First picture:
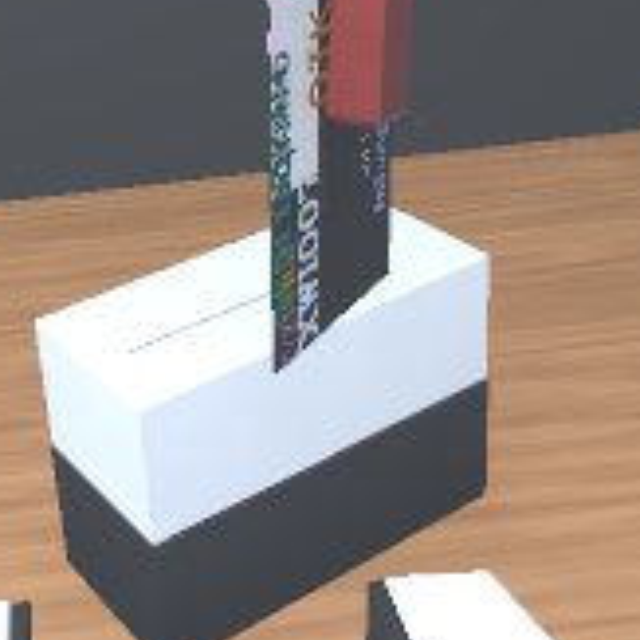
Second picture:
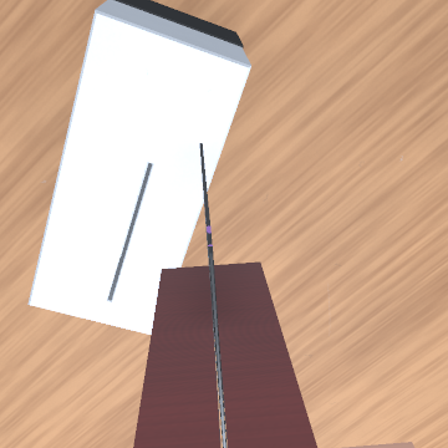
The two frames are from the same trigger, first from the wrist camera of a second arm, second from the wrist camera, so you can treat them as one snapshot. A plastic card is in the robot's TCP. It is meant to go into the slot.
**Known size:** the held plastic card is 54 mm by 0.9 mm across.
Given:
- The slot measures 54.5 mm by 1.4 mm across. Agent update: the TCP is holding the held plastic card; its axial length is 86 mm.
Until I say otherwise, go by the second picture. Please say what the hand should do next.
Swing the plastic card's back end 3° away from the camera, pivoting on its tip. Roll it 22° clockwise, as seen from its back end. Shift the plastic card 26 mm left and 9 mm away from the camera. Then push it straight in.
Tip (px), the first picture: (335, 320)
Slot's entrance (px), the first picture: (226, 310)
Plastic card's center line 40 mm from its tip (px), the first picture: (335, 159)
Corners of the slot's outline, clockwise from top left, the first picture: (131, 347), (310, 273), (314, 275), (134, 350)
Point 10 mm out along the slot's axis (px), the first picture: (223, 273)
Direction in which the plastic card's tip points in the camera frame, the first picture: [0.05, 0.92, 0.38]
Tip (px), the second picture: (206, 221)
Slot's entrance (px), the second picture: (128, 236)
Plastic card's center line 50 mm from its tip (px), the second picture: (212, 290)
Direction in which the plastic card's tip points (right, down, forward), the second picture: [-0.07, -0.44, 0.90]
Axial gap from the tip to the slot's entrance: 2 mm
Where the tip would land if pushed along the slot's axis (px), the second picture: (206, 219)
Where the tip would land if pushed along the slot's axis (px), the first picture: (335, 329)
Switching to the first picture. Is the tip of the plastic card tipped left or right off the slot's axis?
Left
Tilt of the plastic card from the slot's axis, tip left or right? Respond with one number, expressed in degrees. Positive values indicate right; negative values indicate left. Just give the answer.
-2
